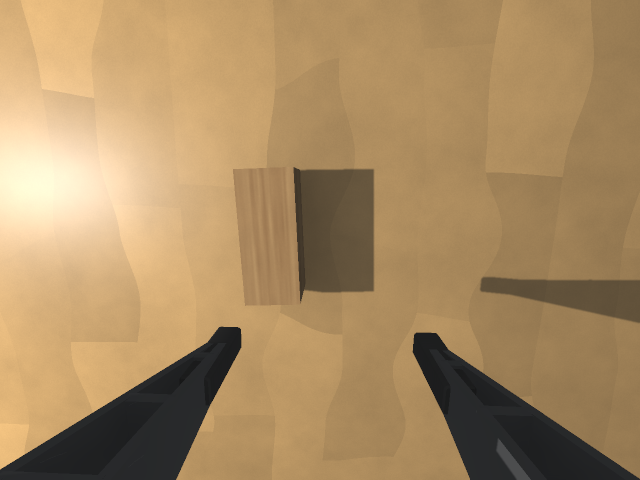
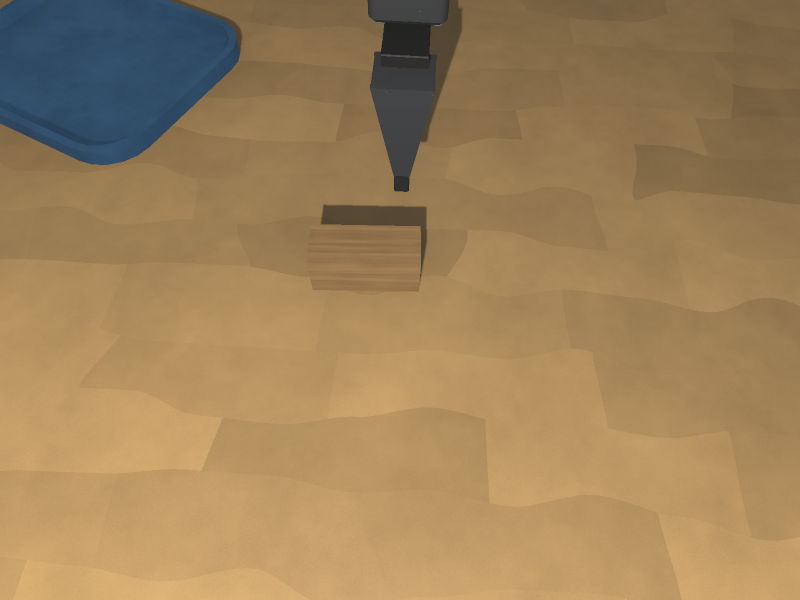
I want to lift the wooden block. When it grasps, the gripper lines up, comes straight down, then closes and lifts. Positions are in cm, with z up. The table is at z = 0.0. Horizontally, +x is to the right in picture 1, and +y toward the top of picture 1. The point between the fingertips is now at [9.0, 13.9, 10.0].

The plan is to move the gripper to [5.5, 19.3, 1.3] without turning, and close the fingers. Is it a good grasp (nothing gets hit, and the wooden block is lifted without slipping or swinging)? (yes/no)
yes

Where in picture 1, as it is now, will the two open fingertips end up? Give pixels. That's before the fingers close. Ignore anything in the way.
[223, 186] and [323, 187]

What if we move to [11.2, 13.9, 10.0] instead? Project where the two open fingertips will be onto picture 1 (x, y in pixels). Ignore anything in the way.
[299, 338] and [472, 343]

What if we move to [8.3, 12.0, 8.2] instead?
[240, 355] and [382, 359]

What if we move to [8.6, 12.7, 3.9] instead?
[266, 303] and [375, 306]

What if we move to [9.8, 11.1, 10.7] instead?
[261, 417] and [436, 424]

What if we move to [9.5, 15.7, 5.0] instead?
[277, 257] and [397, 260]

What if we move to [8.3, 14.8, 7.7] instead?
[241, 291] and [384, 295]

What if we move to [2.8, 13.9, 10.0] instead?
[78, 334] and [243, 339]
